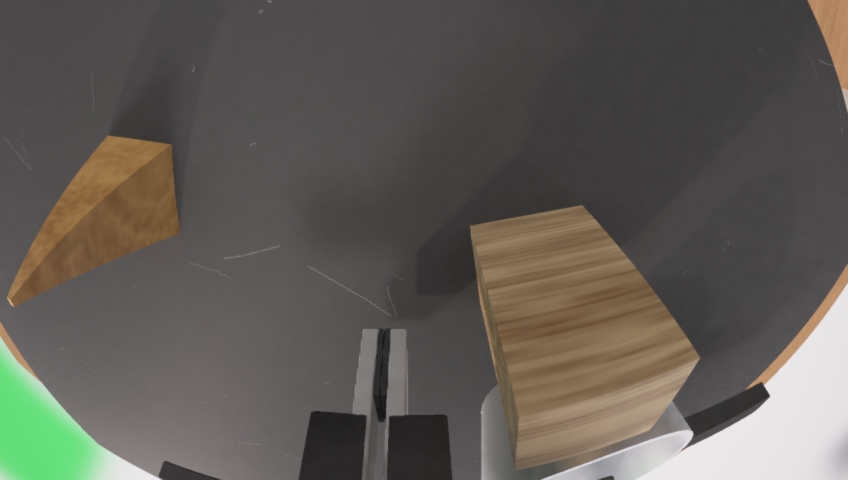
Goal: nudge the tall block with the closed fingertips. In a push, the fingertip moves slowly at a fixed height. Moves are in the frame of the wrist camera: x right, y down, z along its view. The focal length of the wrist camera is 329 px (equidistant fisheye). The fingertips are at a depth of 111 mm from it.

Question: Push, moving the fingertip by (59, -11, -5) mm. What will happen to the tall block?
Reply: It slides, and turns counterclockwise by about 65° (seen from above).
